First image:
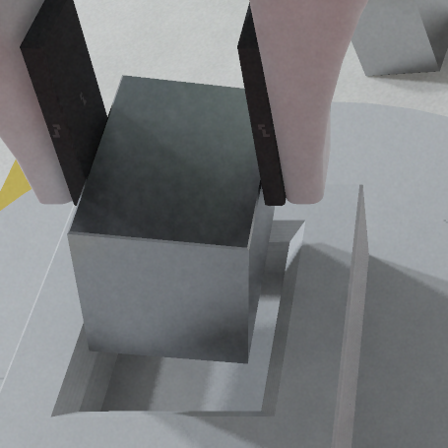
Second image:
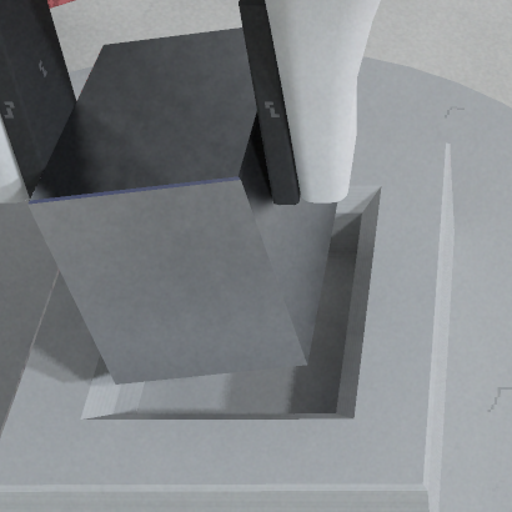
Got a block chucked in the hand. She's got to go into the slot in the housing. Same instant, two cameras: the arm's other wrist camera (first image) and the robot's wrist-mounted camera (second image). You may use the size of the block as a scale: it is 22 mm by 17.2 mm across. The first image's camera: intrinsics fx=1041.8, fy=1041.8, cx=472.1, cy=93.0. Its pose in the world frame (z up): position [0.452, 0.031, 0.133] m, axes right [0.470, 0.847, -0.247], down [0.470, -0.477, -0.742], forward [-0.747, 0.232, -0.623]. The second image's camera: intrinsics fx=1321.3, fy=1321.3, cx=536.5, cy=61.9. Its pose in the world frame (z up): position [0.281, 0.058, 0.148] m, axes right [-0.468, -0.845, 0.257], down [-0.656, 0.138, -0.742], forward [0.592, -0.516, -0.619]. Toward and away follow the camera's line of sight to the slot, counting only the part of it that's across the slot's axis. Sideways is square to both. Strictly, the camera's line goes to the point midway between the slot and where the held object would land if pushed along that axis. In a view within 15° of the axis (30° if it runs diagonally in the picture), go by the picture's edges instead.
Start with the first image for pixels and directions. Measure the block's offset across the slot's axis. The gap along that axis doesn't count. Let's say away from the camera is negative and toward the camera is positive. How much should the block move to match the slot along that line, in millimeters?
+2.0 mm

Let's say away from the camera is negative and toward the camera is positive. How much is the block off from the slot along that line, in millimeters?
-2.0 mm

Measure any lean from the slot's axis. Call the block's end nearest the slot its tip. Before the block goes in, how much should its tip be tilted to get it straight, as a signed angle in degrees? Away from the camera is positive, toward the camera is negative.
-7.7°

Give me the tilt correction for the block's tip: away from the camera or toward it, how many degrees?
Toward the camera, 7.7°

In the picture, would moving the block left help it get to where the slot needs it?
Yes

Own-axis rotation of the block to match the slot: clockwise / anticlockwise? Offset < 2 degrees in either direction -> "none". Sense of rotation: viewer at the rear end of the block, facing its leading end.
none

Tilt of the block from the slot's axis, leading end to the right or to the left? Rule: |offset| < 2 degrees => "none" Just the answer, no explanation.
Left

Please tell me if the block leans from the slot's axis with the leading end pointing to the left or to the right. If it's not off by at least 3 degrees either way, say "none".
Left
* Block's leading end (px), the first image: (188,276)
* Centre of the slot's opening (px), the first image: (189,309)
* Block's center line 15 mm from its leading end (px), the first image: (183,195)
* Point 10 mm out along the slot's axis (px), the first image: (174,253)
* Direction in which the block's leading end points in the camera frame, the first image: [-0.16, 0.70, 0.69]
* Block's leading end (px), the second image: (235,286)
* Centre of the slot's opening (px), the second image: (244,292)
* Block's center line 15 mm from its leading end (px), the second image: (187,163)
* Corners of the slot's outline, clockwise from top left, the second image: (166,199), (360,199), (333,400), (108,400)
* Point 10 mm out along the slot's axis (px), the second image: (229,221)
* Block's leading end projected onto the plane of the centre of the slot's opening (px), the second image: (240,310)
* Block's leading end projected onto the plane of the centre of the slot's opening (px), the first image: (193,295)

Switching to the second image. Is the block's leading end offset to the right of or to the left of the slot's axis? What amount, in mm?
Left, 0.7 mm

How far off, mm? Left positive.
0.7 mm
